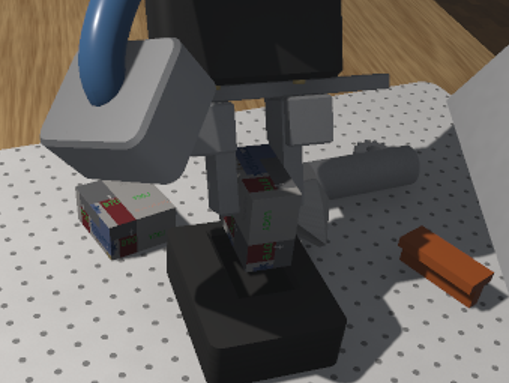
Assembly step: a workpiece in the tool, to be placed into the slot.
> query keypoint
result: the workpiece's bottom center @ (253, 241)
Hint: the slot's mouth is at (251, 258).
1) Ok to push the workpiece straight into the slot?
Yes. It's lined up and straight, so push it straight in.

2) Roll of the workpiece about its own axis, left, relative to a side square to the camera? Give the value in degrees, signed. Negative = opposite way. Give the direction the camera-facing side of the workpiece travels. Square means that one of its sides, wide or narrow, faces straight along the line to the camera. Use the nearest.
-22
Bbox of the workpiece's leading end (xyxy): [219, 212, 290, 272]
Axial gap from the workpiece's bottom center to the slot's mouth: 10 mm
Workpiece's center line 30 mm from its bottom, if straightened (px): (260, 181)
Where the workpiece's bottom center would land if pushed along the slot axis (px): (251, 259)
